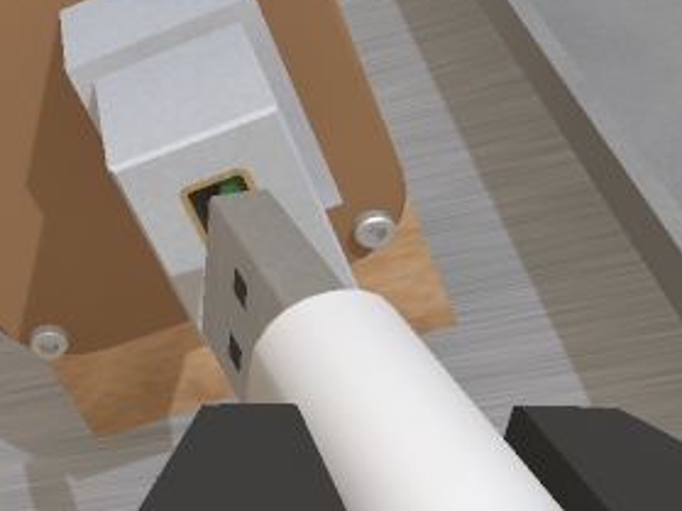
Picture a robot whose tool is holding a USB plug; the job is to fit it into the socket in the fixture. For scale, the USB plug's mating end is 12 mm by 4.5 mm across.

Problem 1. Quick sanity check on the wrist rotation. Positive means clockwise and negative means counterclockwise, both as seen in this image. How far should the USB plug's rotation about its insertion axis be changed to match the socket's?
-25.6°

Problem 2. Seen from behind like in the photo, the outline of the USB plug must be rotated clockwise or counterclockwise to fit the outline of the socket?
counterclockwise

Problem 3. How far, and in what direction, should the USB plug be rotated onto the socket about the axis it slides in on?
25.6 degrees counterclockwise

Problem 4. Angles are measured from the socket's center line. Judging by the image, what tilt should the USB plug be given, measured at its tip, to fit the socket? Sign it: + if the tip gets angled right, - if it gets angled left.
12.6°

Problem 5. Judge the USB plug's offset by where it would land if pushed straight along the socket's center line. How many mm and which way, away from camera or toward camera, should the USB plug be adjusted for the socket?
5.4 mm away from the camera.

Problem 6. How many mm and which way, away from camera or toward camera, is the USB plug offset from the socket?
5.4 mm toward the camera.

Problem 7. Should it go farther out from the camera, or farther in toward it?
Farther out from the camera, 5.4 mm.

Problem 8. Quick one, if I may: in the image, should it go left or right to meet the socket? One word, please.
right

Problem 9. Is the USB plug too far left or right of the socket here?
left

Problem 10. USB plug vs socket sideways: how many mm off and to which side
1.0 mm, left
